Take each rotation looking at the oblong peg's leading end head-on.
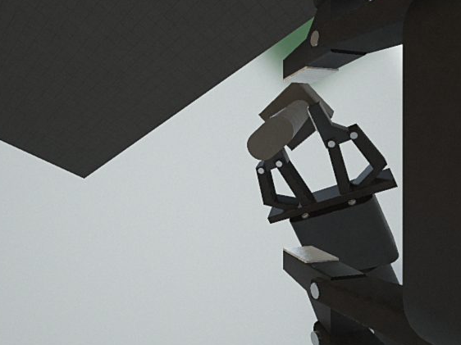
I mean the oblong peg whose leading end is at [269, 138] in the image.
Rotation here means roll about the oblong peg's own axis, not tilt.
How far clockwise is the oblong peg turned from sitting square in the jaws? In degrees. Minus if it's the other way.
-18

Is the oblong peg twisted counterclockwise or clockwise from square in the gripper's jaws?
counterclockwise
